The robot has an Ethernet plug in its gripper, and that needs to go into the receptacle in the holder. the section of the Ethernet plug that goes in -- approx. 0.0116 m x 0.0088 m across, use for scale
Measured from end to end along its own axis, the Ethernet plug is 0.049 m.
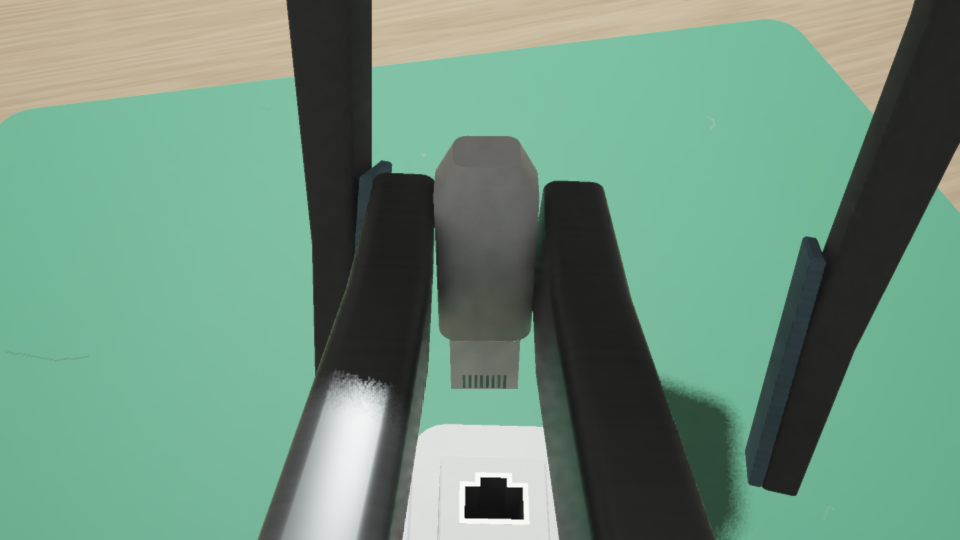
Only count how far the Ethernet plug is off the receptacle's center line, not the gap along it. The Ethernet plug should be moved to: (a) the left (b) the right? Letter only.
b

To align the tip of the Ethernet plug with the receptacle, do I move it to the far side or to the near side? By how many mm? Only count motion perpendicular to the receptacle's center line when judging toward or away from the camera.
near side, 3.3 mm

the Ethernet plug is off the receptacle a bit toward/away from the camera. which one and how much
away, 3.3 mm

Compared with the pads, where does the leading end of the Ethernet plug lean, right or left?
right

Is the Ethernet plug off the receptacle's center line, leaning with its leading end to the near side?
yes

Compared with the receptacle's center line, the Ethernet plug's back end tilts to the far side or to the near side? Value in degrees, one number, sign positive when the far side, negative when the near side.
+4
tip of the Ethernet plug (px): (484, 374)
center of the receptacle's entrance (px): (494, 502)
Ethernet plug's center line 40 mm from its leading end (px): (486, 200)
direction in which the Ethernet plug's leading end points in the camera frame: [-0.01, 0.72, 0.69]
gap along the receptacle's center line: 40.5 mm
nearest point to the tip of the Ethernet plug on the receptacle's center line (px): (510, 394)
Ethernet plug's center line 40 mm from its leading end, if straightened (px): (501, 215)
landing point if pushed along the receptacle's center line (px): (472, 485)
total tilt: 6°
